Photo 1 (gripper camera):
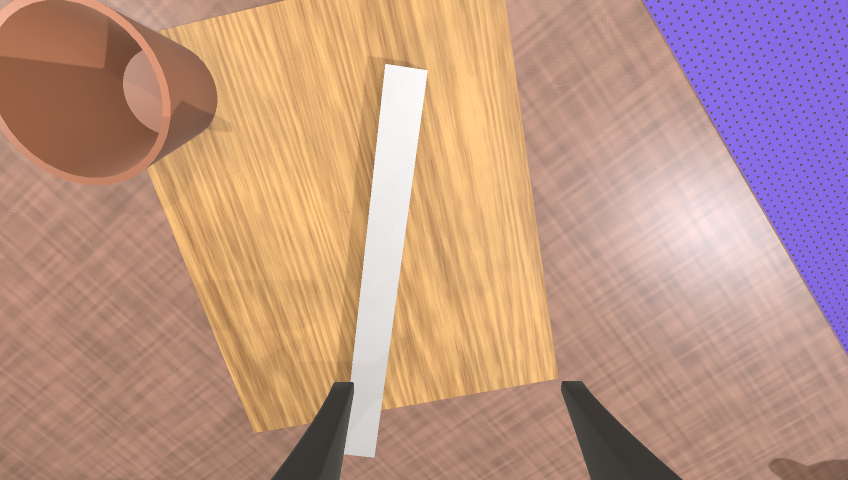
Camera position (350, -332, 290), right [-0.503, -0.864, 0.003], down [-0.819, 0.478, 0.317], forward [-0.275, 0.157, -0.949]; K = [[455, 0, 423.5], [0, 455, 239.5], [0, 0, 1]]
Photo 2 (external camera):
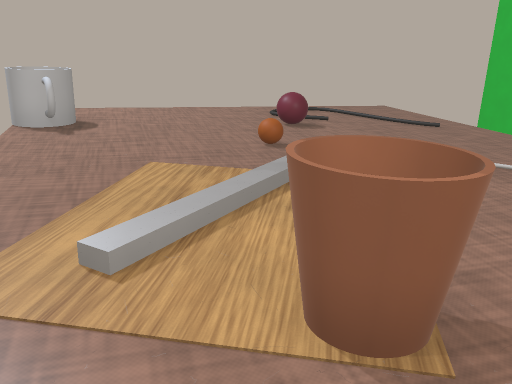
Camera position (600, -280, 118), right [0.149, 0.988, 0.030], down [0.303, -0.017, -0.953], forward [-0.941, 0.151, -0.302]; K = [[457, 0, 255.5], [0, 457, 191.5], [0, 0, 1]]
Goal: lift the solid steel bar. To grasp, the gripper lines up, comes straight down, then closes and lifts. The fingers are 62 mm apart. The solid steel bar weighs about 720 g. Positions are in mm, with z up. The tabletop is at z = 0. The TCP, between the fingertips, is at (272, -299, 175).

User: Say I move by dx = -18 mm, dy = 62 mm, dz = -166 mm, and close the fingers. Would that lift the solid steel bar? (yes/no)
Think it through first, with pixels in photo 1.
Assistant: Open fingertips: (326, 292) and (418, 292)
Their height above the table: 9 mm
Way in: clear.
The fingers overlap it by 5 mm from their tips.
Width at the pads: 24 mm
Once gripped, the pads press on it about 10° from head-on.
Weight: about 720 g
Center of mass: (379, 285), 5 mm horizontally from the middle of where it's gripped
The pads can hold that.
Answer: yes

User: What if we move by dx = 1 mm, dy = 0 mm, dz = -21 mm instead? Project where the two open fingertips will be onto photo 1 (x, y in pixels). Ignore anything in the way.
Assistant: (360, 345) and (541, 345)

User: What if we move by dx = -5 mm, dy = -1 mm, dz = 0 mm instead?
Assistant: (366, 397) and (571, 396)

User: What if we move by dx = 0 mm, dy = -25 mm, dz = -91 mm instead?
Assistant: (425, 246) and (554, 245)

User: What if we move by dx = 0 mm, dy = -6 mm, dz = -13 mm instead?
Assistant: (375, 354) and (566, 353)

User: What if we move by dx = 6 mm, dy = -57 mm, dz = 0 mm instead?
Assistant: (514, 282) and (739, 281)

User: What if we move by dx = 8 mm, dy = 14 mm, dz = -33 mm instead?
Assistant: (322, 332) and (490, 331)

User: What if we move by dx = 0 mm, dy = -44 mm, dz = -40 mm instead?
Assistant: (470, 267) and (638, 266)

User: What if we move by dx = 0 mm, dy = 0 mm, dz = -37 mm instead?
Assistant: (368, 326) and (533, 325)
